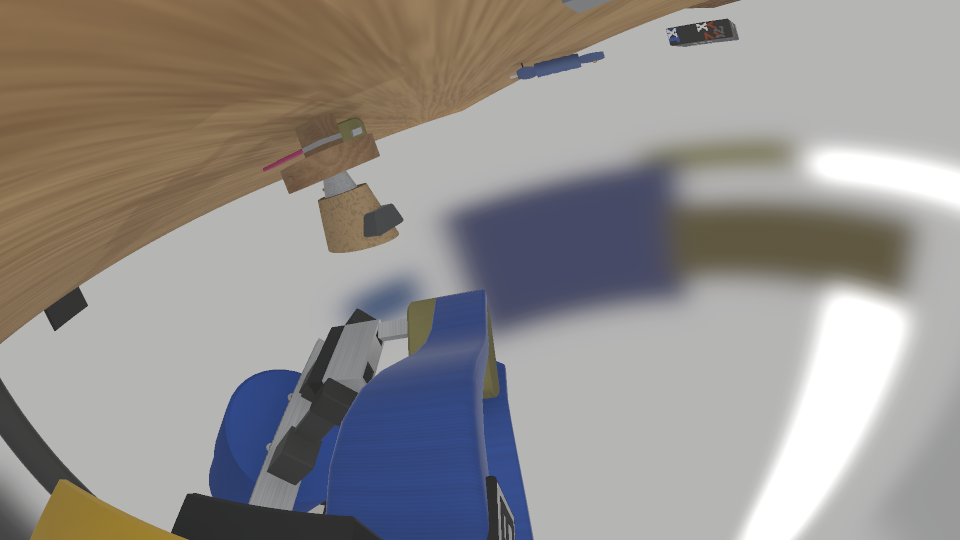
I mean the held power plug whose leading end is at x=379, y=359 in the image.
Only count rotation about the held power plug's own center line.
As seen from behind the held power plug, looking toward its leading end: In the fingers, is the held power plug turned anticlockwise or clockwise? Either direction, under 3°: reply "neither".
anticlockwise

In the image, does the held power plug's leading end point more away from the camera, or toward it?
away

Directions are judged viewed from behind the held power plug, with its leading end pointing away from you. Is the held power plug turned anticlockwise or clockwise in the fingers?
anticlockwise
